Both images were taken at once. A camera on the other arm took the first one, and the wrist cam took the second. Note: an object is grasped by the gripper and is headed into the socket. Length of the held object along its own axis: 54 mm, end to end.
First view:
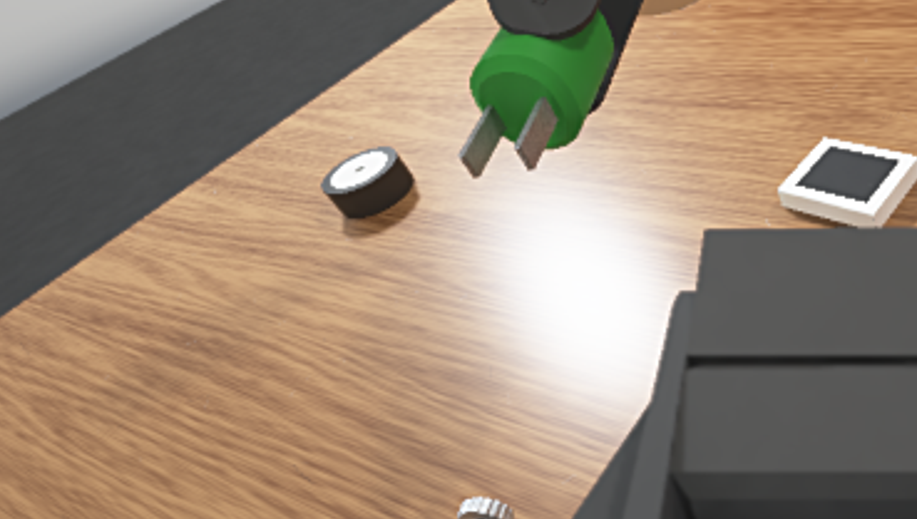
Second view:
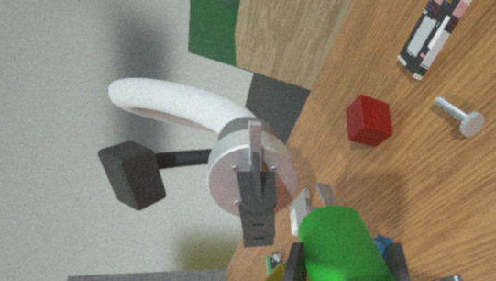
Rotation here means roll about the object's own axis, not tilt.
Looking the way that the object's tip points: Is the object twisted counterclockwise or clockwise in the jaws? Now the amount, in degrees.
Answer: 23° clockwise
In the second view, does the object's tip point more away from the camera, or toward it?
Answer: away
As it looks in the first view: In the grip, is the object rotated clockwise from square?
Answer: no
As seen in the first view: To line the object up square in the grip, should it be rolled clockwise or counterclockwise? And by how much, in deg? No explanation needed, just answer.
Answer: 23° clockwise
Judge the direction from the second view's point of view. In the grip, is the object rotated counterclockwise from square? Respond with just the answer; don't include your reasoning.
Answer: no
